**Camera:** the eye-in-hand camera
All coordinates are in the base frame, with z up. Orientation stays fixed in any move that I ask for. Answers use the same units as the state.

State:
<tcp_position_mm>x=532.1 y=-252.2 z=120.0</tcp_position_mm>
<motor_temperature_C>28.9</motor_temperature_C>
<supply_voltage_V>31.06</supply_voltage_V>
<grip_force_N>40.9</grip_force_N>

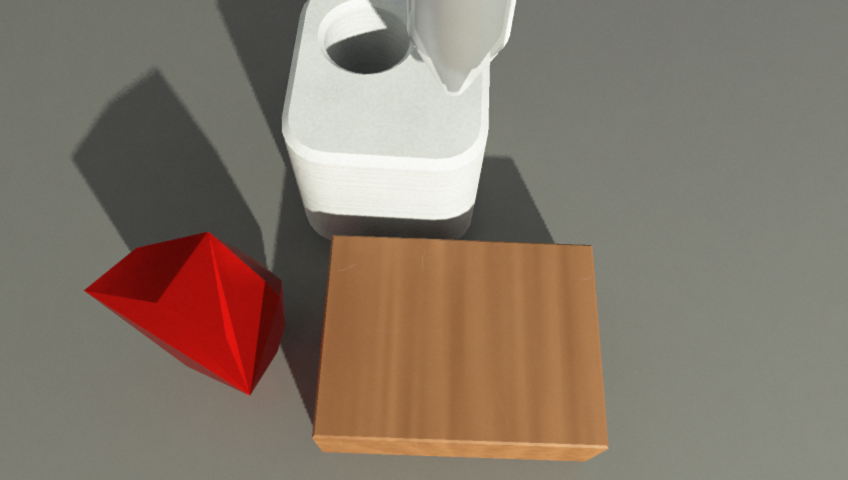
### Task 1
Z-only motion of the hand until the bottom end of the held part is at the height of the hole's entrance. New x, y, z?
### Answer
x=532.1 y=-252.2 z=111.0
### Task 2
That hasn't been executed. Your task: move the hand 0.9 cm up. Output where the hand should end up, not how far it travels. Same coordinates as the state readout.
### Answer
x=532.1 y=-252.2 z=129.0
